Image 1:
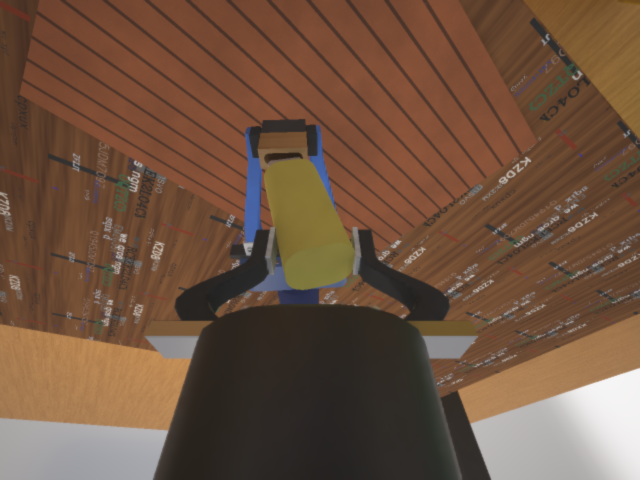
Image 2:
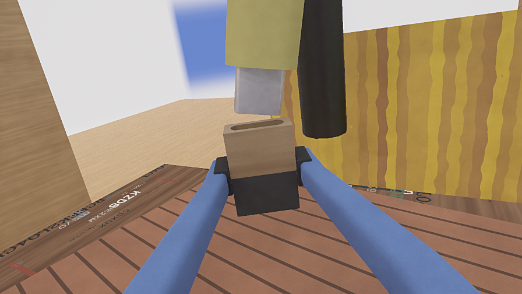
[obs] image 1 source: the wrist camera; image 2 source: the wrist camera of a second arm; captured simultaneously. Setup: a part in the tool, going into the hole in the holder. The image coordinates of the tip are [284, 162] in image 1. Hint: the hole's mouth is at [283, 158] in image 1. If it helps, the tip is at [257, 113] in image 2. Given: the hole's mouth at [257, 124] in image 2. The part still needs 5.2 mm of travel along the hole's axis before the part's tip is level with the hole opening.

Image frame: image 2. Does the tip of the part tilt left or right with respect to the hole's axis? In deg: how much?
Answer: 11° left
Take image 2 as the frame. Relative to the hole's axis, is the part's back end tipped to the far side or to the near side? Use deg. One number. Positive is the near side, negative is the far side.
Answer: 0
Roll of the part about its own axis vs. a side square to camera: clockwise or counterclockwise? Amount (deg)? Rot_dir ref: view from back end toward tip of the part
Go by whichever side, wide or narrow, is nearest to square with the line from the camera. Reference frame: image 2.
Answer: 4° counterclockwise
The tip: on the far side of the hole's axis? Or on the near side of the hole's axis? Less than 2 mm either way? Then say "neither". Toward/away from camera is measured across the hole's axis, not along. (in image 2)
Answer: neither
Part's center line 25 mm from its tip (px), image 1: [292, 184]
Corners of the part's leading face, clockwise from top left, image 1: [268, 161], [300, 156], [301, 163], [269, 167]
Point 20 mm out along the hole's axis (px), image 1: [282, 176]
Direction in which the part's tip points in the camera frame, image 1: [-0.25, -0.69, 0.68]
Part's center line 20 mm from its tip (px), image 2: [260, 67]
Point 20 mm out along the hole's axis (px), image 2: [251, 80]
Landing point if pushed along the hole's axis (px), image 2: [259, 124]
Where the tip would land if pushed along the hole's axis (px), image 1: [285, 158]
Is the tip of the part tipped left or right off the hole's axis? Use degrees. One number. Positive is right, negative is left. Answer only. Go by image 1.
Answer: -11
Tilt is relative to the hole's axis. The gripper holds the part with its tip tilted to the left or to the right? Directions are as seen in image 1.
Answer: The tip is tilted to the left.
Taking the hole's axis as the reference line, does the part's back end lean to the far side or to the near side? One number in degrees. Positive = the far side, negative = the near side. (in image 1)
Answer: -2
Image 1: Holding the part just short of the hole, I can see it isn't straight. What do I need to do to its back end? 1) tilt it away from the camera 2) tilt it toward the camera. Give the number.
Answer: 1
